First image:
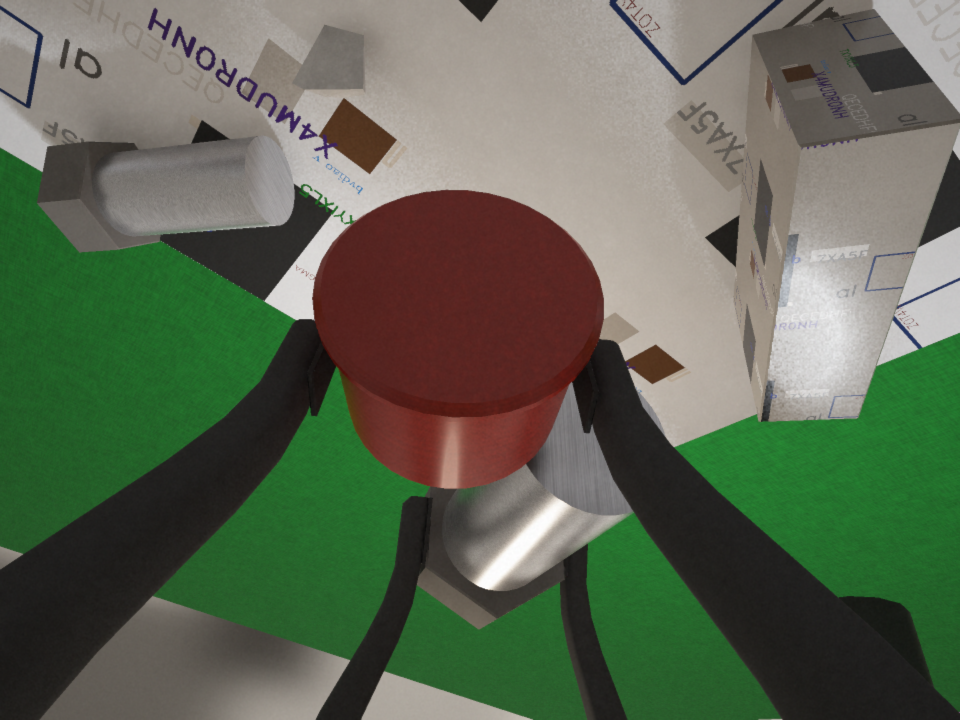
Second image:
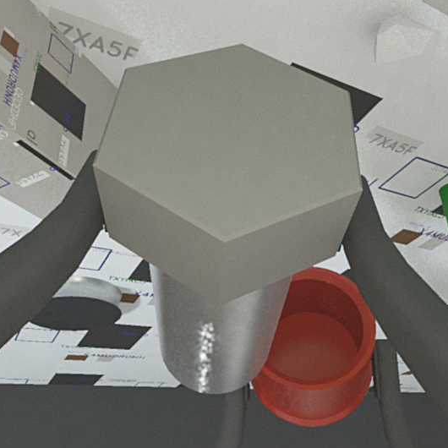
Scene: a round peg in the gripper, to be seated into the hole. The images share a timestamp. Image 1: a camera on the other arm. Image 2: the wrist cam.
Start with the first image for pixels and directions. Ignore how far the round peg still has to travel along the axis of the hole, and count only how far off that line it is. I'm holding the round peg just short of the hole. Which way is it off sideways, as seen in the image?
Right.
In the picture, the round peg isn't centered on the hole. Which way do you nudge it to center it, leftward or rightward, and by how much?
Leftward, 26.4 mm
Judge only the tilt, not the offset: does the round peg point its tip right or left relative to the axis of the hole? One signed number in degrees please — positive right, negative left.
11
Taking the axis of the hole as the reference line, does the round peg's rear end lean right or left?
left
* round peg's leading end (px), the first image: (592, 433)
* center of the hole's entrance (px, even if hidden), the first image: (454, 388)
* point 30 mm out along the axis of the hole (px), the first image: (449, 456)
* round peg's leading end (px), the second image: (215, 337)
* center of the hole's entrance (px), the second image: (308, 322)
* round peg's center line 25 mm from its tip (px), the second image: (219, 294)
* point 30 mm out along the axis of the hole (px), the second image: (307, 267)
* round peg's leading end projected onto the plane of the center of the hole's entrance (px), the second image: (217, 343)
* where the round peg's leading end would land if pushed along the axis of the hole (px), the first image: (597, 424)
